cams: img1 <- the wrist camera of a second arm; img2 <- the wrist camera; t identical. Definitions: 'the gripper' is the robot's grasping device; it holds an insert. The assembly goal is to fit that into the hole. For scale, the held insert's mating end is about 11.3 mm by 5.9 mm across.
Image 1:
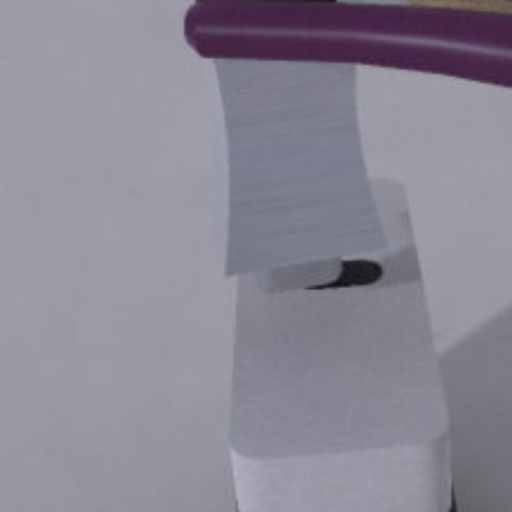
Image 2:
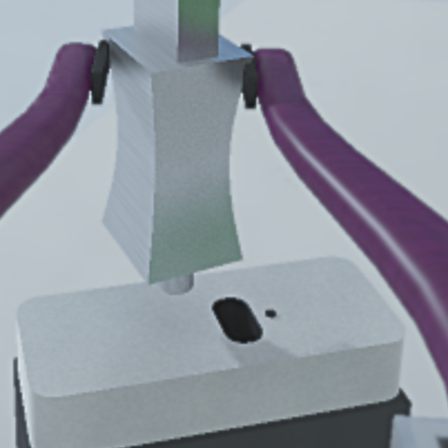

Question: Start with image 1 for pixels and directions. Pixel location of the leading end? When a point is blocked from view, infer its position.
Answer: (298, 277)

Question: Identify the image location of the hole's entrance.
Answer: (338, 274)

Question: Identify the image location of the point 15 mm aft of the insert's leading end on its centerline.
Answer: (288, 173)

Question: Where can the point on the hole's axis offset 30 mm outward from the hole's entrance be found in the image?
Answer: (322, 76)

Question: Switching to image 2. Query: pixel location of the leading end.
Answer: (169, 276)

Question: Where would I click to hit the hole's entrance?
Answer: (237, 319)

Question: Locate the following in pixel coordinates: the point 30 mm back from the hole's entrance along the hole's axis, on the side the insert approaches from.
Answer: (244, 167)

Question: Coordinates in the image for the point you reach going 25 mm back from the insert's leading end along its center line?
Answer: (171, 149)

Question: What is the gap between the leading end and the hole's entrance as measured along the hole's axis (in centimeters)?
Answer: 0.70

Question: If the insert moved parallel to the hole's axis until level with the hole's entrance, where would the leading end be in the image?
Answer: (168, 309)

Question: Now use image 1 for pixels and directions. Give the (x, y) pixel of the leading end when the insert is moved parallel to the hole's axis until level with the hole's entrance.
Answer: (302, 322)

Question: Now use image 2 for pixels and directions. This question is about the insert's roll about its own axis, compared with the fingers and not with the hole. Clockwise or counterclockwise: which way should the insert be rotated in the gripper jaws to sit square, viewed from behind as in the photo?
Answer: Clockwise

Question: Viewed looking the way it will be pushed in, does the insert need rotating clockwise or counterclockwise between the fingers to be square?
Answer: clockwise

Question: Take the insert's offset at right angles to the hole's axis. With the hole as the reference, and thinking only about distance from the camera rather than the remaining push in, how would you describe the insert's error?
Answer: Further from the camera than the target

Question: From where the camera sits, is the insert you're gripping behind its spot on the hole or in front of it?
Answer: Behind

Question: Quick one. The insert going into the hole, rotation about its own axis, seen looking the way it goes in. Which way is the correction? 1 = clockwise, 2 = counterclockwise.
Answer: 1

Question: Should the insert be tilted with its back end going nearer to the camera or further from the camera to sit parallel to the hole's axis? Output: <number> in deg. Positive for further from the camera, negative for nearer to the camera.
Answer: 0

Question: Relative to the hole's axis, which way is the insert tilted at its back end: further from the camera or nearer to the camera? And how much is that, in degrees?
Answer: 0°
